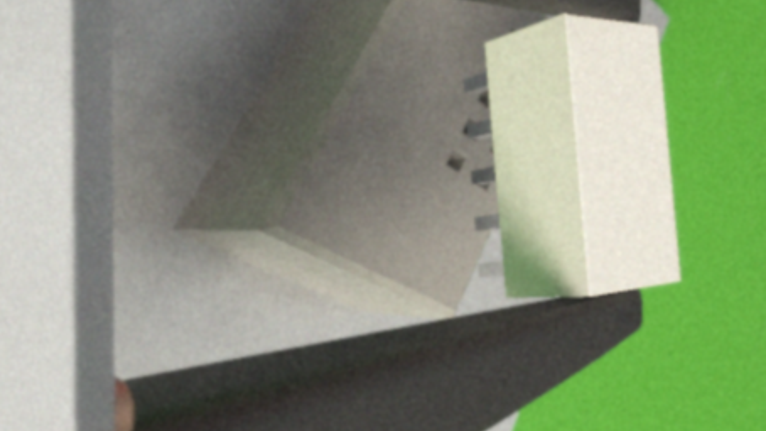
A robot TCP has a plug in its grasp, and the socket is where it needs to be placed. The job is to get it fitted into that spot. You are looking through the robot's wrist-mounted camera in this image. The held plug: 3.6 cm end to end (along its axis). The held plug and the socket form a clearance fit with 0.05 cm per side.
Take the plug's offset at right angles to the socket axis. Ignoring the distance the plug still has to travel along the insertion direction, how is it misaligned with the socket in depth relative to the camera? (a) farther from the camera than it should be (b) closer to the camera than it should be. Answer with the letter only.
b
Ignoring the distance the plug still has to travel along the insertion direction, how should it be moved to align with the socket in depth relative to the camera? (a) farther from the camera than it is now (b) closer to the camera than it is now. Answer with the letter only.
a
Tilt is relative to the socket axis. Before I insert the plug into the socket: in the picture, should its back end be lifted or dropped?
Dropped
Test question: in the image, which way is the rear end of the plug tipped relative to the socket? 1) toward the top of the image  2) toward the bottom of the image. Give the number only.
1
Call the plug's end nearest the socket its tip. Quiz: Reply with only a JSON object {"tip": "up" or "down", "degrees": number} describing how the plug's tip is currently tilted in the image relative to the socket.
{"tip": "down", "degrees": 5.5}
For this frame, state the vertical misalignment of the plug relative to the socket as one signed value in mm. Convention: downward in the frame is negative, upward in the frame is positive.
-13.6 mm
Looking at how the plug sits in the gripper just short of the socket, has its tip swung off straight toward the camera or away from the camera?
Its tip has swung 9.3° away from the camera.
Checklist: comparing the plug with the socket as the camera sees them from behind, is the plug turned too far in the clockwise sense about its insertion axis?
No
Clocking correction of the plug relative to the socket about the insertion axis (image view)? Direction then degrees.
CW 30.2 deg
